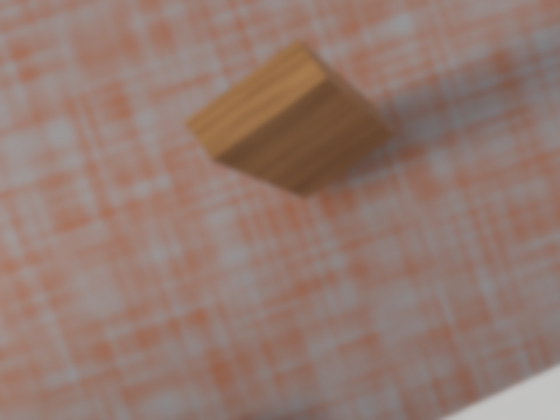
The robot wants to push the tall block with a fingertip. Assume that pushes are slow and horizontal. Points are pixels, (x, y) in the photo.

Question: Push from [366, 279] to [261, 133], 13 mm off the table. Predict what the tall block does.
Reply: It slides, and turns clockwise by about 60° (seen from above).

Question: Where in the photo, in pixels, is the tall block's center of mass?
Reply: [302, 129]
